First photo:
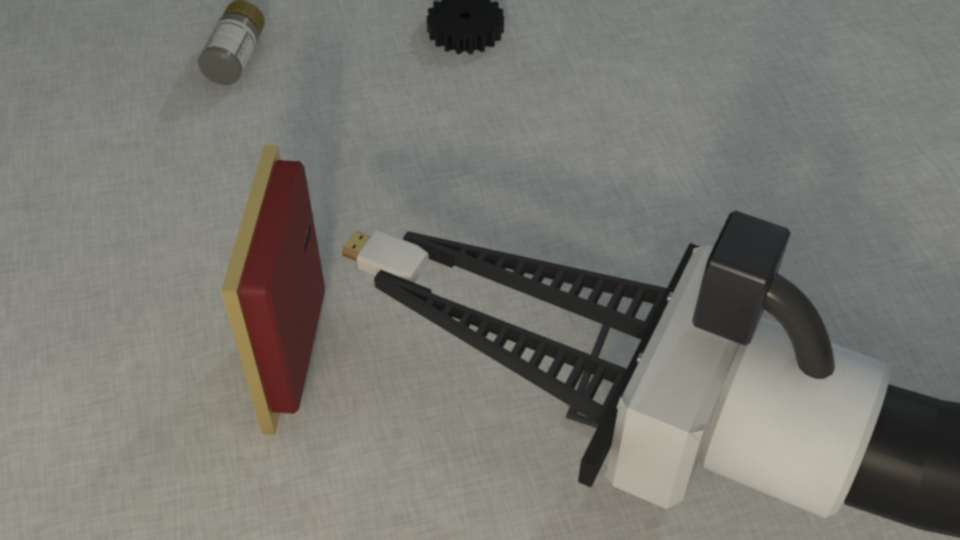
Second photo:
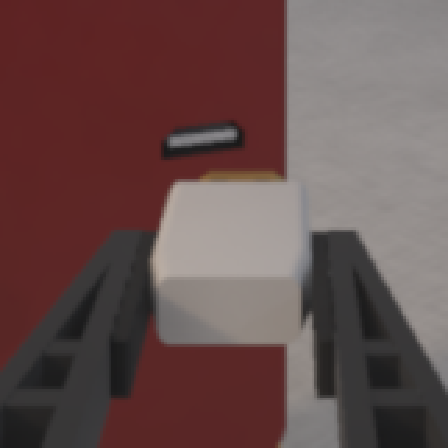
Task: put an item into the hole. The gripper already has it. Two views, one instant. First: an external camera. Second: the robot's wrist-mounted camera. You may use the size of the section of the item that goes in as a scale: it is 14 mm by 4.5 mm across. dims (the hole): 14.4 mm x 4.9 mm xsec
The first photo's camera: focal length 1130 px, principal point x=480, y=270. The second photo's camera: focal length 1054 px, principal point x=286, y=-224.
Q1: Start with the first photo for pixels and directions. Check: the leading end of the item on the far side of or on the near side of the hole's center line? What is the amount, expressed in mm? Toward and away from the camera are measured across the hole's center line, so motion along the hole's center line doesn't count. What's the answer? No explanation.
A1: 1 mm to the far side

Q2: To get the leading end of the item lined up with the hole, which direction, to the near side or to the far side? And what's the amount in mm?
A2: 1 mm to the near side

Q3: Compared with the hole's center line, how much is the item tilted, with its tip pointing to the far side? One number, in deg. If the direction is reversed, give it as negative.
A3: 14

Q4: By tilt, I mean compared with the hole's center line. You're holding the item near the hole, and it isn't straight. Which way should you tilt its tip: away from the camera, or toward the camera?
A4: toward

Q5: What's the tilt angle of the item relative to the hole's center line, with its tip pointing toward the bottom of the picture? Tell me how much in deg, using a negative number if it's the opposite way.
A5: -16

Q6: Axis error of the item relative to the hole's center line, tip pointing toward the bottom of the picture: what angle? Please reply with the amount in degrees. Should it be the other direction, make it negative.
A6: -16

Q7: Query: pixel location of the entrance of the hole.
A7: x=307, y=237

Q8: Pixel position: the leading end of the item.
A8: x=349, y=242

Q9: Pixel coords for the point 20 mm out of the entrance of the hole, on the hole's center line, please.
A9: x=351, y=240

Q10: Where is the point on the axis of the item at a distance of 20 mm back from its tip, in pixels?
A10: x=388, y=257

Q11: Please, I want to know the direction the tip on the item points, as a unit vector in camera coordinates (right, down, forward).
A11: [-0.90, -0.35, 0.28]

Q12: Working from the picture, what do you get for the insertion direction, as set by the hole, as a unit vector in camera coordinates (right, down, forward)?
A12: [-1.00, -0.06, 0.06]

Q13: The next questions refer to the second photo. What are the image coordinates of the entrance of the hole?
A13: x=204, y=139

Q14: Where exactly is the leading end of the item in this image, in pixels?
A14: x=242, y=187

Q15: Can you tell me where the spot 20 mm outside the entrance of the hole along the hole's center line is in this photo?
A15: x=244, y=182

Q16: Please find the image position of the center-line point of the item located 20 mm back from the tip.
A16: x=235, y=247

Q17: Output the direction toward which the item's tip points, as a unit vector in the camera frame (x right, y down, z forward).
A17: [0.00, 0.00, 1.00]

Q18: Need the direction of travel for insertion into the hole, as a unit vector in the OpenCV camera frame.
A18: [-0.37, 0.01, 0.93]

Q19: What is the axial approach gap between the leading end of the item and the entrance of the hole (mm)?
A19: 19

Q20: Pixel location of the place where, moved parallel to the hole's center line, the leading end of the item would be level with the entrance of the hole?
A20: x=204, y=145

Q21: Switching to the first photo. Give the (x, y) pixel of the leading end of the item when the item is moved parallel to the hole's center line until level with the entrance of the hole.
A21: x=307, y=239

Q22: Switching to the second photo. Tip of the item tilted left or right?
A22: Right
